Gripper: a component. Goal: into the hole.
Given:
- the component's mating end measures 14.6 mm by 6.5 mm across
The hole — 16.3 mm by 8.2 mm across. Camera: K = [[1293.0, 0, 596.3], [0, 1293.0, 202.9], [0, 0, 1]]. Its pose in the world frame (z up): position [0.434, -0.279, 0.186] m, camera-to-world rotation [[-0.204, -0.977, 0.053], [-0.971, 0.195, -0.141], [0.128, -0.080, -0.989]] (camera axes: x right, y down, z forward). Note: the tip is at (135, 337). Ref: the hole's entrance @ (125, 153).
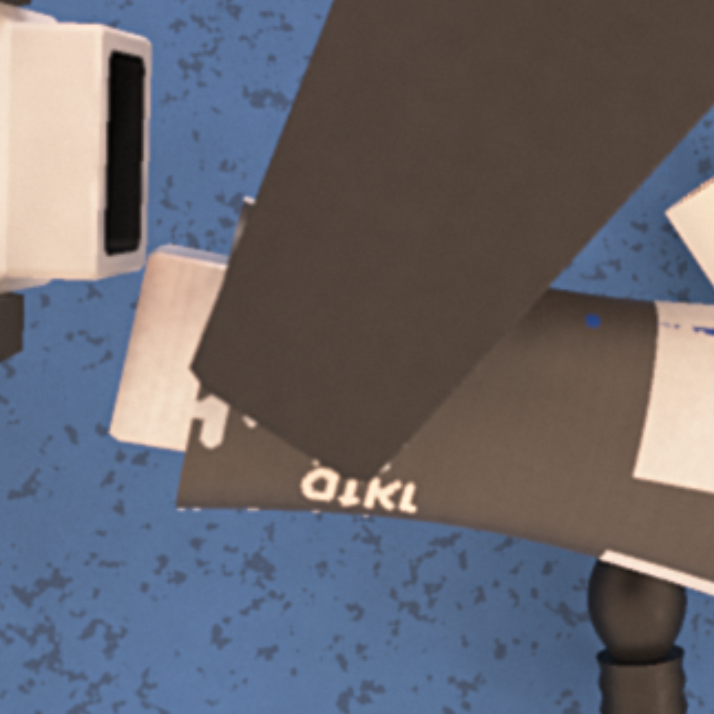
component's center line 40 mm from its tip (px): (628, 429)
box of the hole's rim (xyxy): [103, 48, 145, 257]
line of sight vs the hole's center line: 70°
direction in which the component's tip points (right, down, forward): [-0.96, -0.21, -0.21]
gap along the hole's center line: 3.0 mm
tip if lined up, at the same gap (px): (162, 154)
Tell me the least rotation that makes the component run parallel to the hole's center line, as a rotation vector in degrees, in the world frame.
[-12, 4, 9]
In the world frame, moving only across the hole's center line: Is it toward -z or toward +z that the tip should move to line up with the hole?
-z
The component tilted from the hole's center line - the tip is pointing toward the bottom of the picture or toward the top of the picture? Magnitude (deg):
up, 10°
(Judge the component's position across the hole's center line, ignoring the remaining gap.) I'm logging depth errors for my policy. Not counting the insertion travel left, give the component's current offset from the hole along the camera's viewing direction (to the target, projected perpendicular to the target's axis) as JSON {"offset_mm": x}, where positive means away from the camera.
{"offset_mm": -4.2}
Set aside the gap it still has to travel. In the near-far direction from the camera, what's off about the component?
It's too near the camera.
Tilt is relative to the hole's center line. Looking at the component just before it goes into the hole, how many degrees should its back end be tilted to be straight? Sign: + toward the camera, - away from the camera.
+13°
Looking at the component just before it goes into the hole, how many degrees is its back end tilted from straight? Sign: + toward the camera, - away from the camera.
-13°
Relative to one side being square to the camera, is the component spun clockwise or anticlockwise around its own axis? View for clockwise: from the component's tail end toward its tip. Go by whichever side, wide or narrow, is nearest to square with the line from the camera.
anticlockwise
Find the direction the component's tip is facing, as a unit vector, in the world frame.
[0.39, 0.91, 0.10]
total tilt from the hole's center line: 16°
